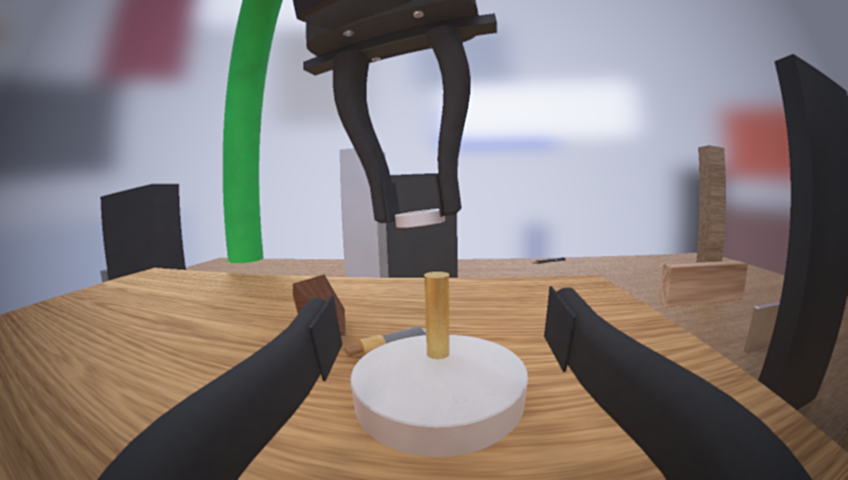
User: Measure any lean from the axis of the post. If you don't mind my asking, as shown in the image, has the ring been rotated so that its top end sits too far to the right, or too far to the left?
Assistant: Its top end sits 6° too far to the left.
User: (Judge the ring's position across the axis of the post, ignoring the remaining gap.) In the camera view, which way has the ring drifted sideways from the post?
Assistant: To the left
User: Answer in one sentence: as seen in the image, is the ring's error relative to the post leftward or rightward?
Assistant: Its error is leftward.
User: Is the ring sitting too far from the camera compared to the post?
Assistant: No
